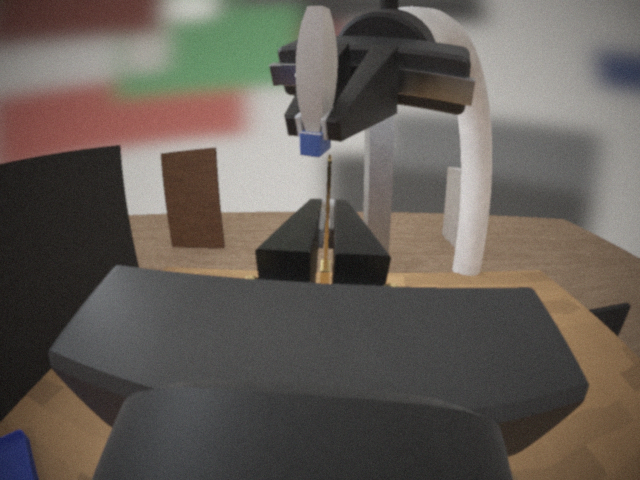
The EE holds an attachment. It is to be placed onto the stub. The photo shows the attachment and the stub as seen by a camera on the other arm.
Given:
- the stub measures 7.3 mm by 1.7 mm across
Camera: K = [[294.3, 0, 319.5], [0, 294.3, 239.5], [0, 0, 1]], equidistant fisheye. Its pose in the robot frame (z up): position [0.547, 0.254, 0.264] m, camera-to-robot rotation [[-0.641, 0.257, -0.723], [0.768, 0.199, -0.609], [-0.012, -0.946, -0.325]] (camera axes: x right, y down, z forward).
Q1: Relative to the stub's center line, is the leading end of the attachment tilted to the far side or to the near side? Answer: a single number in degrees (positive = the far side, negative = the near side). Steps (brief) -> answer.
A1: If it were straight, the attachment would be seen about 73° from end-on
It's seen about 72° from end-on
Its tail end leans 73 - 72 = 1° to the near side, so its leading end points to the far side
So: 1
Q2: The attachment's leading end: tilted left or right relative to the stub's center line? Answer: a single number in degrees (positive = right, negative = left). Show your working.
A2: Leading end at (315, 151)
50 mm back along its center line: (318, 32)
If it were straight, that would be at (318, 32)
The difference has a component of 0.1 px left
At about 2.65 px/mm, that's 0.1 / 2.65 = 0.0 mm
Its tail end leans asin(0.0 / 50) = 0° that way
So: 0
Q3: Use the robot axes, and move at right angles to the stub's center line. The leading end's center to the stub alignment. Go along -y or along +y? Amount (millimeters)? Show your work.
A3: Move right ≈ 5.9 mm, along [-0.63, 0.77, -0.04]
Move to the far side ≈ -5.7 mm, along [-0.75, -0.60, 0.26]
y: 5.9 × 0.77 + -5.7 × -0.6 = 8.0 mm
So: +y, 8.0 mm
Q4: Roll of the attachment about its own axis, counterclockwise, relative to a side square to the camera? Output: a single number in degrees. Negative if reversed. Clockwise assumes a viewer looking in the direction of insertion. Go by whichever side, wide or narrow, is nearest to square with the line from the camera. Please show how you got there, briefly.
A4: Across its leading end, its midline runs from (306, 150) to (325, 153)
Square to the camera, that would run from (305, 151) to (326, 151)
So it's rolled about 21° clockwise
So: -21
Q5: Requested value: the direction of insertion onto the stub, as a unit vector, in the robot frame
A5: [-0.18, -0.19, -0.97]
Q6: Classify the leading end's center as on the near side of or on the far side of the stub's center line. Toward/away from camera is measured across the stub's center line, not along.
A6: Far side
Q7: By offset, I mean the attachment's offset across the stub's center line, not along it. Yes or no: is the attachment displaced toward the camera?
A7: No
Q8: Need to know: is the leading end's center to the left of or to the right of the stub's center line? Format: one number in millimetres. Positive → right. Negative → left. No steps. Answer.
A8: -5.9
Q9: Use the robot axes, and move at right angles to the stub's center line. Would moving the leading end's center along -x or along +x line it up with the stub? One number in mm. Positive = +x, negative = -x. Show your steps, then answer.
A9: Move right ≈ 5.9 mm, along [-0.63, 0.77, -0.04]
Move to the far side ≈ -5.7 mm, along [-0.75, -0.60, 0.26]
x: 5.9 × -0.63 + -5.7 × -0.75 = 0.6 mm
So: 0.6
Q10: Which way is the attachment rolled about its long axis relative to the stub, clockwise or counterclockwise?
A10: Clockwise
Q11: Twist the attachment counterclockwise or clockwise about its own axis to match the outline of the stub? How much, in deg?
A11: Counterclockwise, 17 deg
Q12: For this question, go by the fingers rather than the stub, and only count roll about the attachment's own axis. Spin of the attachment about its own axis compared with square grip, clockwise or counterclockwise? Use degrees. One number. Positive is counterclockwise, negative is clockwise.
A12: 5
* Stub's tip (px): (329, 156)
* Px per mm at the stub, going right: 2.5
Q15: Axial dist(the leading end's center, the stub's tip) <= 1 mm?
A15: Yes
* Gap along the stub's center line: 0.3 mm
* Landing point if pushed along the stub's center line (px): (315, 152)
